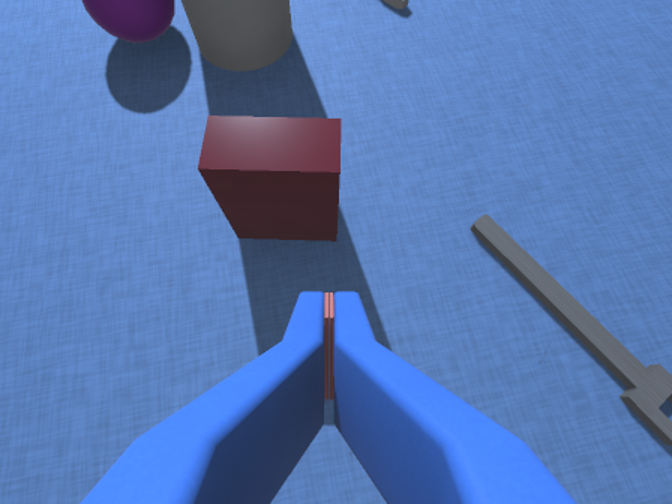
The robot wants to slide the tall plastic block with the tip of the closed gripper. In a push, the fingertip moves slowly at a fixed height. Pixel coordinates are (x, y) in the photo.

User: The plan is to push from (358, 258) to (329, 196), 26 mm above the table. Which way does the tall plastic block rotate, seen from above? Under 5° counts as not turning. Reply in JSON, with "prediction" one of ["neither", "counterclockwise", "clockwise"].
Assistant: {"prediction": "counterclockwise"}
